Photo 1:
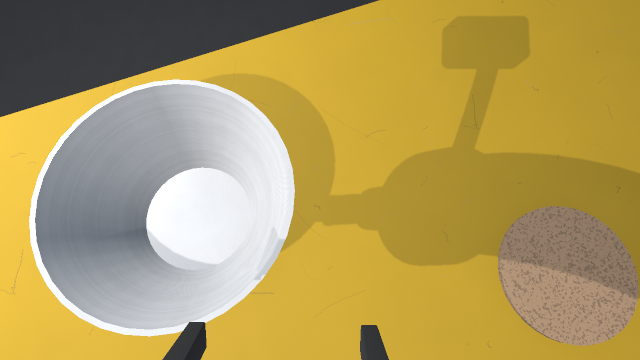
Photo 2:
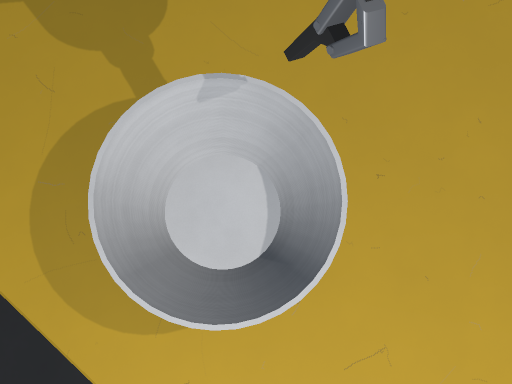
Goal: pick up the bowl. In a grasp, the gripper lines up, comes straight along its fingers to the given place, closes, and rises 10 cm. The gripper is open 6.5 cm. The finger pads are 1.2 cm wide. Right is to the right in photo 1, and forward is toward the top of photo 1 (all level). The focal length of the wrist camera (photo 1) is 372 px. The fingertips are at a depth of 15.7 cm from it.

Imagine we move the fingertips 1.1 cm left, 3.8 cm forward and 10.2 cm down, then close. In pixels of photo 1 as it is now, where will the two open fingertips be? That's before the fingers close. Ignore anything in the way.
[237, 263] and [328, 264]

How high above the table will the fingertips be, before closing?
2.7 cm

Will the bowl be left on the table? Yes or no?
Yes

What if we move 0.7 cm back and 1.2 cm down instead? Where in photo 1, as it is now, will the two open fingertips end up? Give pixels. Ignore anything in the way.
[212, 349] and [358, 352]

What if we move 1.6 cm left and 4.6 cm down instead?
[201, 326] and [321, 328]
